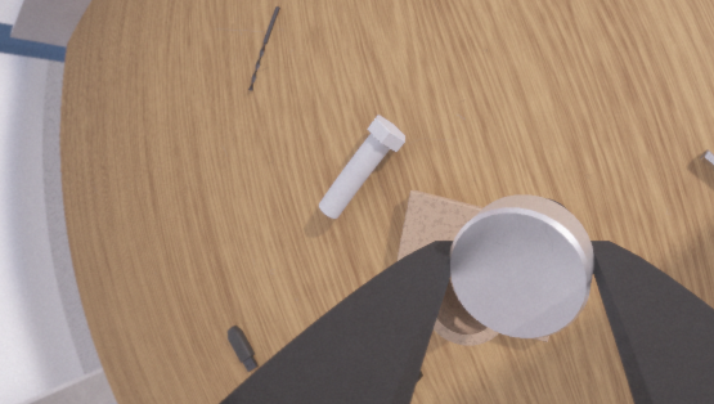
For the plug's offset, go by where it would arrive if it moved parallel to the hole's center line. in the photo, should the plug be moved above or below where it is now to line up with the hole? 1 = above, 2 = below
2
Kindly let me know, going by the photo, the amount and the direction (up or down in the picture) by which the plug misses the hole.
Up, 31.3 mm
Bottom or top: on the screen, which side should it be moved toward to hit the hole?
bottom
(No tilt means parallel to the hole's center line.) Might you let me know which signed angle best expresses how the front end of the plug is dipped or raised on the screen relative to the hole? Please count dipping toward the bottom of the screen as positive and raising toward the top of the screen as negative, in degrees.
-14.0°
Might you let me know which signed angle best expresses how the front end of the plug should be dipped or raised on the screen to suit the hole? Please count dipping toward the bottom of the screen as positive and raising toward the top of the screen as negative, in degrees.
+14.0°
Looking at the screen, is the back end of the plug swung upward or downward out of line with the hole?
downward
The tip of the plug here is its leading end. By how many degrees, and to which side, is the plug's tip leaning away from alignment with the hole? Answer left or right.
7.3 degrees, right
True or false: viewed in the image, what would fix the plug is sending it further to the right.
False
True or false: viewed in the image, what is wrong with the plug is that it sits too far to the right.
True
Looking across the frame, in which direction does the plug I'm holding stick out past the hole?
To the right.
